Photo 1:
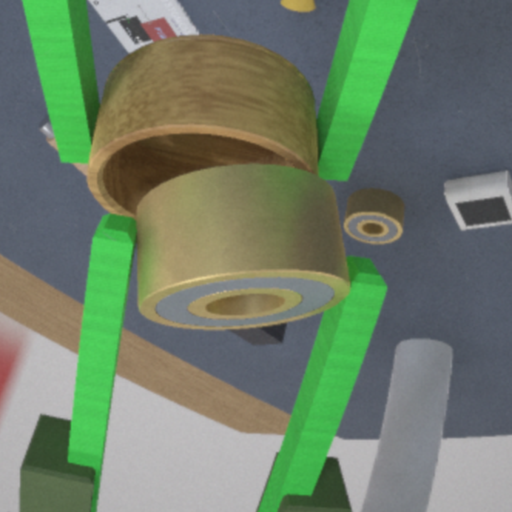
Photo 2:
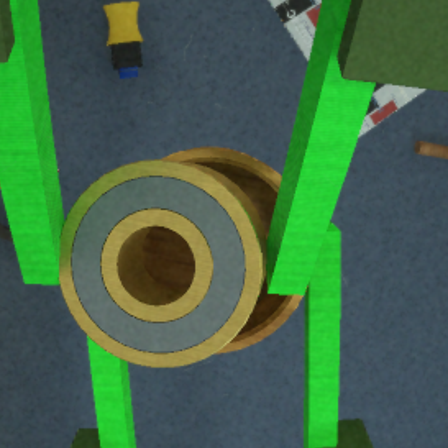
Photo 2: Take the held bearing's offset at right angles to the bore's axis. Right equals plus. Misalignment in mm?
-8.0 mm
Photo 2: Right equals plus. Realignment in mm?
8.0 mm
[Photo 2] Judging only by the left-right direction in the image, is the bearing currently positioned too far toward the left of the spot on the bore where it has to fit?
Yes
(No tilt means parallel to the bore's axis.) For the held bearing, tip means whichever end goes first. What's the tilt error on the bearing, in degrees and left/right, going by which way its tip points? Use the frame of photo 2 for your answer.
8° right
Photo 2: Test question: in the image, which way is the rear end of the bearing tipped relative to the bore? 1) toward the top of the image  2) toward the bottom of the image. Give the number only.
1
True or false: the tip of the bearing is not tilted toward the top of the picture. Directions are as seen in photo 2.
True
